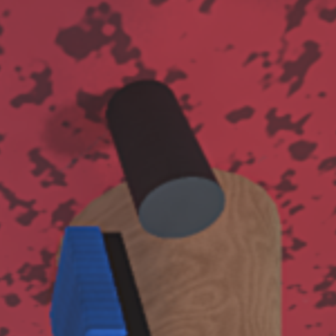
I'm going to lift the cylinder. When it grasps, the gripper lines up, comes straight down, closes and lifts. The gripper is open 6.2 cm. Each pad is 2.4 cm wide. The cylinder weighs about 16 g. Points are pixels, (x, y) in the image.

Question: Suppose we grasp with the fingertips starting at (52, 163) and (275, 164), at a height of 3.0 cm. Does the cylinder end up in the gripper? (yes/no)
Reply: yes
